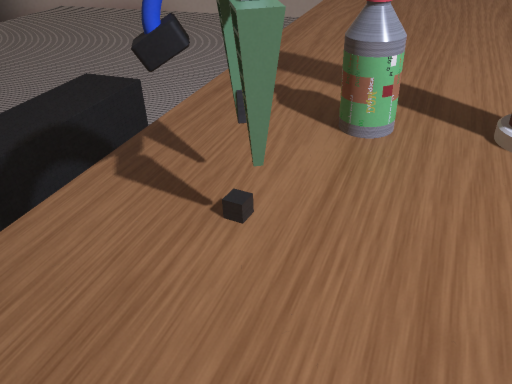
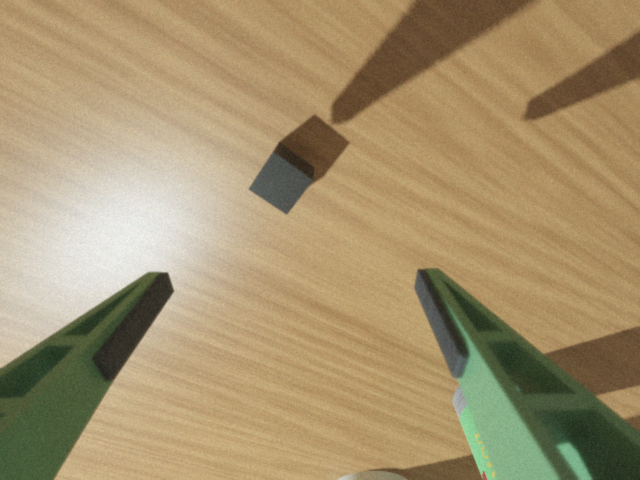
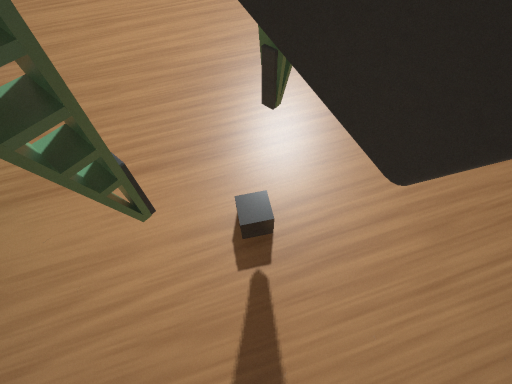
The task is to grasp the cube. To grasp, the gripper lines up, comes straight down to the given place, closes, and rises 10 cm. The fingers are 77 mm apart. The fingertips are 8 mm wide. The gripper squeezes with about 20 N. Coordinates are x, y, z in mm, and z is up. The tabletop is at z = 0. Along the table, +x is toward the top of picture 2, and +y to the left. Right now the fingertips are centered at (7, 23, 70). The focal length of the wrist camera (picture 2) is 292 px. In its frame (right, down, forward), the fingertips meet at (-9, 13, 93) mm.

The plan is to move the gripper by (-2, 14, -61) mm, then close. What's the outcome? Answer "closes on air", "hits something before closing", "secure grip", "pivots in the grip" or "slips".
slips

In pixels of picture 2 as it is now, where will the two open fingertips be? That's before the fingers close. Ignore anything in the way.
(198, 210) and (351, 208)

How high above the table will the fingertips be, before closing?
10 mm

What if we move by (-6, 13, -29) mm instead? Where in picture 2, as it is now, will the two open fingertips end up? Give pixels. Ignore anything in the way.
(174, 250) and (360, 248)

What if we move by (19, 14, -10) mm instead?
(126, 212) and (371, 208)

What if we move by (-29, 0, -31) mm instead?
(217, 290) and (386, 288)

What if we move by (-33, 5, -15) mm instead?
(195, 322) and (379, 320)
